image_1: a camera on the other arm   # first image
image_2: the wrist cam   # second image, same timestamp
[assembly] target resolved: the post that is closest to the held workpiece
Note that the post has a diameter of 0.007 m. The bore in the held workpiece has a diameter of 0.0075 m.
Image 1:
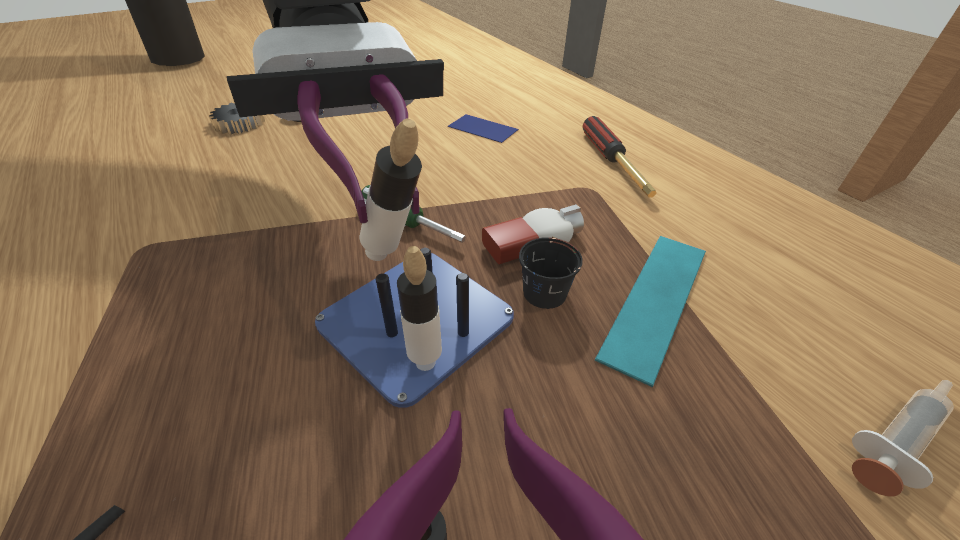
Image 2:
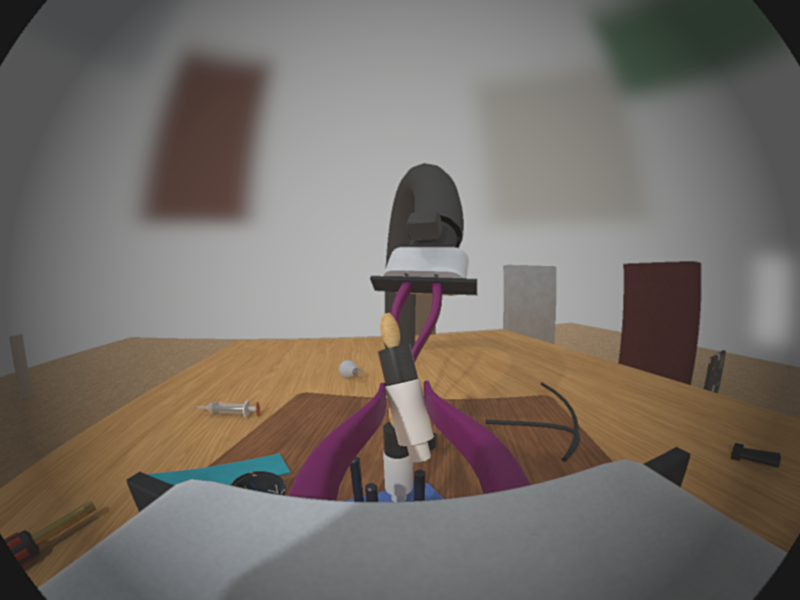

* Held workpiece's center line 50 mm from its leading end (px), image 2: (399, 373)
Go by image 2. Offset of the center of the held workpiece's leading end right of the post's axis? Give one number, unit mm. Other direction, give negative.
+0.5
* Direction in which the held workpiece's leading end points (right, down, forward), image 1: [-0.32, 0.52, 0.79]
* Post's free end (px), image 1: (381, 276)
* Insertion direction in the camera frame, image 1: [-0.01, 0.72, 0.69]
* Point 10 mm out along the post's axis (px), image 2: (420, 458)
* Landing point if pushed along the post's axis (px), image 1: (379, 270)
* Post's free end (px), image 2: (419, 471)
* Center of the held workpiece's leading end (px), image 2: (420, 458)
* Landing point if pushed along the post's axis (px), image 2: (420, 476)
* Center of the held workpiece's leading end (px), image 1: (376, 252)
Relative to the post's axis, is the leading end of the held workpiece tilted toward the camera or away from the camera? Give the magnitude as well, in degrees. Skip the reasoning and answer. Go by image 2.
Toward, 18°
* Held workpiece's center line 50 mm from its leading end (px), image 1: (393, 186)
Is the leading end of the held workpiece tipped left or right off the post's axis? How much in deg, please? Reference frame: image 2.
Right, 14°
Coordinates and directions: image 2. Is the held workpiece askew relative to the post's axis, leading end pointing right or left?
Right
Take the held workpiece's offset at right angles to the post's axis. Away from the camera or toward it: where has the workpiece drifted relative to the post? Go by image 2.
Toward it
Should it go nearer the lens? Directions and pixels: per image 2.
No
